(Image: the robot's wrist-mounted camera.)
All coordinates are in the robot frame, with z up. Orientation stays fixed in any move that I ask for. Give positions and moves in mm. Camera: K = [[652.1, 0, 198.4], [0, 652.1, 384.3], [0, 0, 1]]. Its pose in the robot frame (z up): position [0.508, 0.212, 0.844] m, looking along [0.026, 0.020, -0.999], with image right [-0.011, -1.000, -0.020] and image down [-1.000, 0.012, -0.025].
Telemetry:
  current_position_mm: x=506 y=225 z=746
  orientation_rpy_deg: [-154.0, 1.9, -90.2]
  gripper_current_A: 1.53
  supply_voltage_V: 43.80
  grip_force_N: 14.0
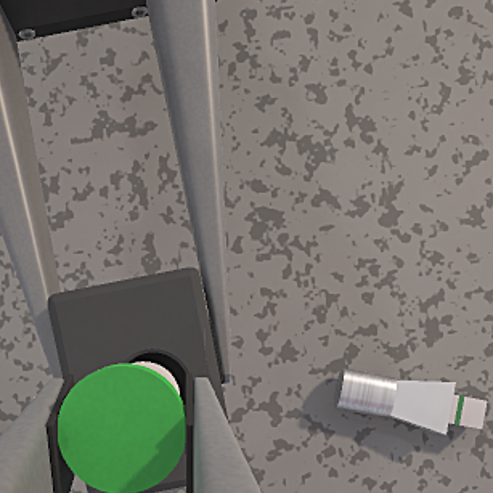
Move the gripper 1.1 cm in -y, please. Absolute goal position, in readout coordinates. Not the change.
x=506 y=214 z=746
